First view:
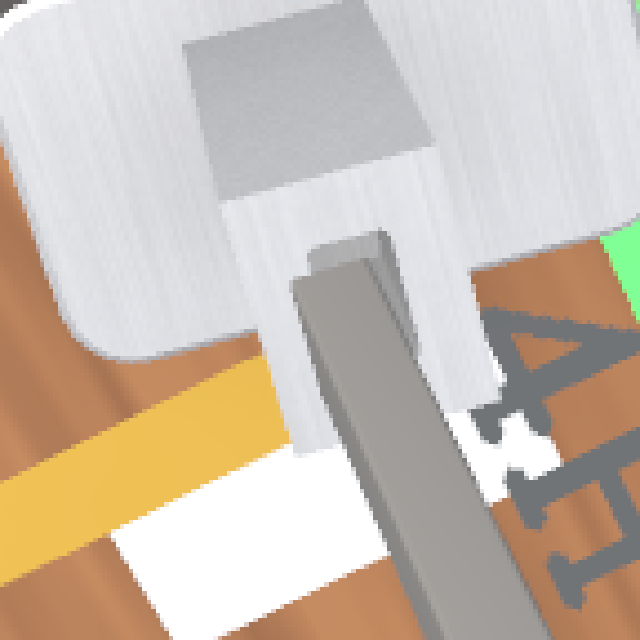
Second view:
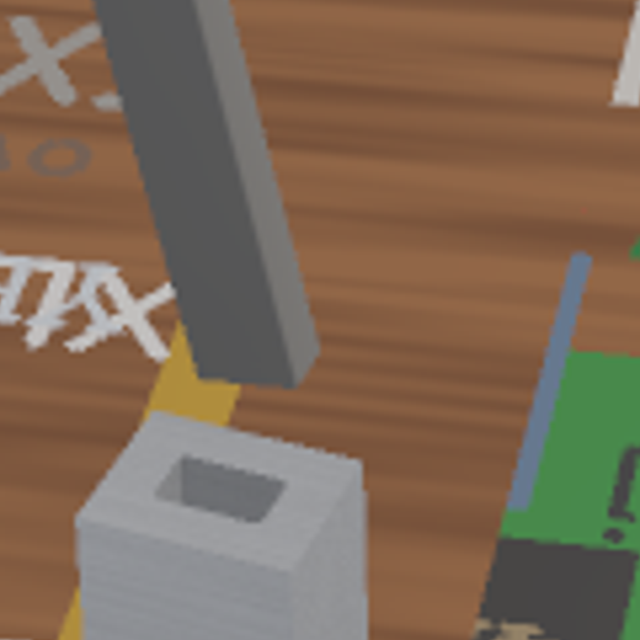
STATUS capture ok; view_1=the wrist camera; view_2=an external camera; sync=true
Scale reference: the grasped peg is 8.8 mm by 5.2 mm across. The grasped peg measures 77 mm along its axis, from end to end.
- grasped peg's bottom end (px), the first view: [344, 329]
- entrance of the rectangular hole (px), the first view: [364, 304]
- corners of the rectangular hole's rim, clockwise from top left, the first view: [304, 250], [388, 227], [423, 357], [341, 380]
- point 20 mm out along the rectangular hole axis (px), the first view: [401, 408]
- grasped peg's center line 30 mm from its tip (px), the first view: [459, 580]
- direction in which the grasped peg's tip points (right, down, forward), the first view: [-0.29, -0.61, 0.74]
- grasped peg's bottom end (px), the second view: [258, 363]
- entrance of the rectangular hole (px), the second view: [220, 489]
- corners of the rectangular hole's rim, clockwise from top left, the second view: [181, 454], [289, 481], [260, 524], [151, 497]
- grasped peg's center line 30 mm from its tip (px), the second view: [173, 48]
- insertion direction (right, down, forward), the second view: [0.03, 0.86, 0.51]
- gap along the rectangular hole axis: 11.9 mm
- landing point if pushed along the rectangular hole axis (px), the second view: [263, 483]
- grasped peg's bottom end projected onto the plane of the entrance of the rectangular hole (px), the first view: [325, 271]

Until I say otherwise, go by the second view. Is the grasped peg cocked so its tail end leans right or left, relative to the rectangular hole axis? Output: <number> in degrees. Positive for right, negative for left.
-10

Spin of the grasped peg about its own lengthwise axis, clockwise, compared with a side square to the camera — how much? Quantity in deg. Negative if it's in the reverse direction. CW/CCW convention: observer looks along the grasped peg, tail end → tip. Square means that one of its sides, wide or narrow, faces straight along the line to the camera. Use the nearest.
32

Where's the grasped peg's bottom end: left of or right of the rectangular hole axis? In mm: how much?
right, 3.5 mm

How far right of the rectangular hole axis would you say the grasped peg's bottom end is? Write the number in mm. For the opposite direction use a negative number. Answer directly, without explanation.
3.5

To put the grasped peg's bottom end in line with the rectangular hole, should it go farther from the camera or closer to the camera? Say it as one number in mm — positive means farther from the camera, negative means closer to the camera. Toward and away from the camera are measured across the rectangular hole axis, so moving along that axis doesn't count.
-0.5

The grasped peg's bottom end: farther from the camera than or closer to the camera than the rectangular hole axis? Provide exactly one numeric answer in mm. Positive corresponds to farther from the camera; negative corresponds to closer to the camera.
0.5

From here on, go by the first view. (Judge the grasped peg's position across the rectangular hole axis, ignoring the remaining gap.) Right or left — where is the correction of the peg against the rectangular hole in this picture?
Right

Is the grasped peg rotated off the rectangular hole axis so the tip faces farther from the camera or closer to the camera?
closer

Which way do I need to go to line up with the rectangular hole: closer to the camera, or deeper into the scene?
Deeper into the scene.

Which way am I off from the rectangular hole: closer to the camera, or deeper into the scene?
Closer to the camera.
